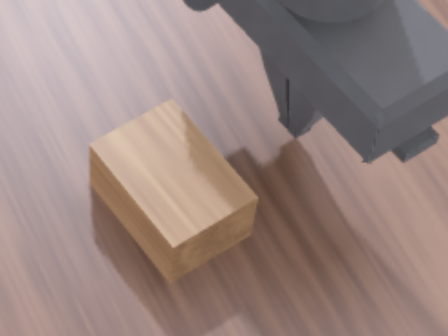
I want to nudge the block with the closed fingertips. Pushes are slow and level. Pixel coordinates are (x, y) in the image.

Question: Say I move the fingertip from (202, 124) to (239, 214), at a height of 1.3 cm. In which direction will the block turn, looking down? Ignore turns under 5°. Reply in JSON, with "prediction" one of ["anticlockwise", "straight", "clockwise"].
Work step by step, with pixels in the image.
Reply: In the image, it goes mostly down.
The center of mass is at (170, 189).
The push's line passes right of the center of mass.
Pushing down, right of the center of mass, turns it clockwise.
Answer: {"prediction": "clockwise"}
